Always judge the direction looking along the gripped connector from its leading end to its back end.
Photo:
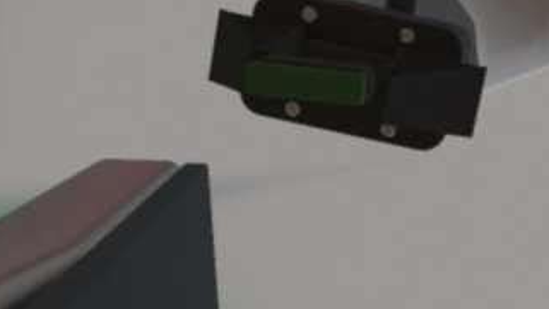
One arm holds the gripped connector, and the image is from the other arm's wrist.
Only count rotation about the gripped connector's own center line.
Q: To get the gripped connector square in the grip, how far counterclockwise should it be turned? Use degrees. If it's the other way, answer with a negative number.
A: -6

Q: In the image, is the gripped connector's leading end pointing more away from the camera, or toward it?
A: Toward
